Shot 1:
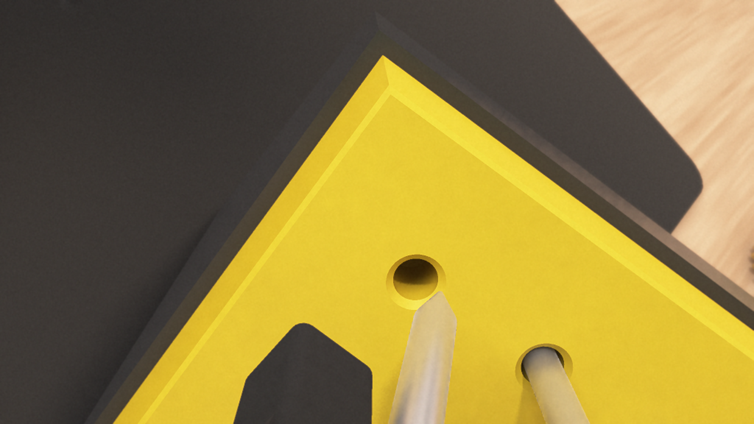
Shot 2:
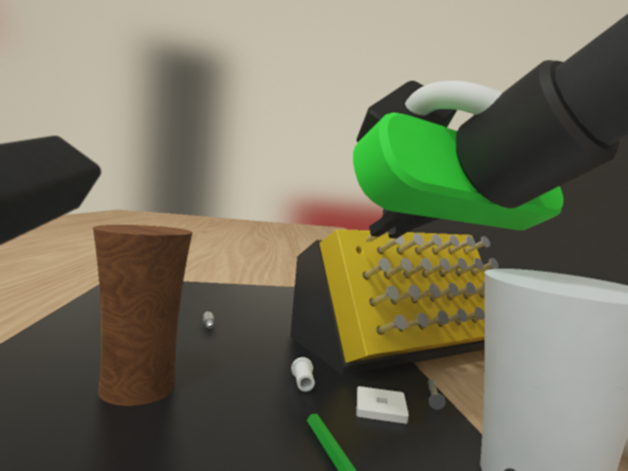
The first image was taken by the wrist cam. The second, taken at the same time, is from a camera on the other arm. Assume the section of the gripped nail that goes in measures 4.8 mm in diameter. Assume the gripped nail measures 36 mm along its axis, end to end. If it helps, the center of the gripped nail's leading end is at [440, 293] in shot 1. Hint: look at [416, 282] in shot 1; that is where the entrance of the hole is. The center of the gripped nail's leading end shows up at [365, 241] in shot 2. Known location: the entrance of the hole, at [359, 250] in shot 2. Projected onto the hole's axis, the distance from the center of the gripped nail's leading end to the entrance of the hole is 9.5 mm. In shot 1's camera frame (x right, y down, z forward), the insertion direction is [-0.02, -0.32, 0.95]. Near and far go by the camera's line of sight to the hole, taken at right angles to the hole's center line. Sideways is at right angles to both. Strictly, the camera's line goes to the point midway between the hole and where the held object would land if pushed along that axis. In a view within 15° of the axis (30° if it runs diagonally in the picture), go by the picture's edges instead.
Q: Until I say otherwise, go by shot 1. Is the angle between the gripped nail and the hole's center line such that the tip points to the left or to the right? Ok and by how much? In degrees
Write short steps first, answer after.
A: Tip at [440, 293]
20 mm back along its center line: [423, 386]
If it were straight, that would be at [460, 383]
The difference has a component of 37.8 px to the left
At about 10.79 px/mm, that's 37.8 / 10.79 = 3.5 mm
Its rear end leans asin(3.5 / 20) = 10° that way, so its tip points to the right
Final answer: 10 degrees right
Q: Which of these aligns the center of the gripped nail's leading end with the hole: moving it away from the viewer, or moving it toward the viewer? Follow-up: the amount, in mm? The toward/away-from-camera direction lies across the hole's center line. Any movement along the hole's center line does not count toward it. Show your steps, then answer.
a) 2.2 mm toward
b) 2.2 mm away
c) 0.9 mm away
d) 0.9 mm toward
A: Shot 1: tip at [440, 293], hole at [416, 282]
Shot 2: tip at [365, 241], hole at [359, 250]
Let g be the gap along the axis, d the offset away from shot 1's camera, and s the offset to the right in shot 1
s ≈ 2.6 mm
In shot 1 it looks 1.7 mm out along the axis: 0.4 g + 0.91 d - 0.03 s = 1.7
In shot 2 it looks 7.7 mm out along the axis: 0.69 g + 0.26 d + 0.68 s = 7.7
Solving: g = 9.4 mm, d = -2.2 mm
Final answer: b
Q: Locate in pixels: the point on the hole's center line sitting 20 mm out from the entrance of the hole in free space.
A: [429, 359]
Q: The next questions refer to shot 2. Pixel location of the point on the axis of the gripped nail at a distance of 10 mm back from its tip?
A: [372, 237]
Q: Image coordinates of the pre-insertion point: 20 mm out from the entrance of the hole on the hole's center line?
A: [374, 240]
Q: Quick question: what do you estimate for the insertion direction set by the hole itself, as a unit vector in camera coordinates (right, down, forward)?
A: [-0.48, 0.41, 0.78]
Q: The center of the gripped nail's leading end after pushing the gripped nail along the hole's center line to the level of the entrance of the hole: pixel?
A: [358, 246]
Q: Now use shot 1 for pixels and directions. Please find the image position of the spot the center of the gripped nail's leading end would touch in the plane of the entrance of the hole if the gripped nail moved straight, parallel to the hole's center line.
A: [432, 262]
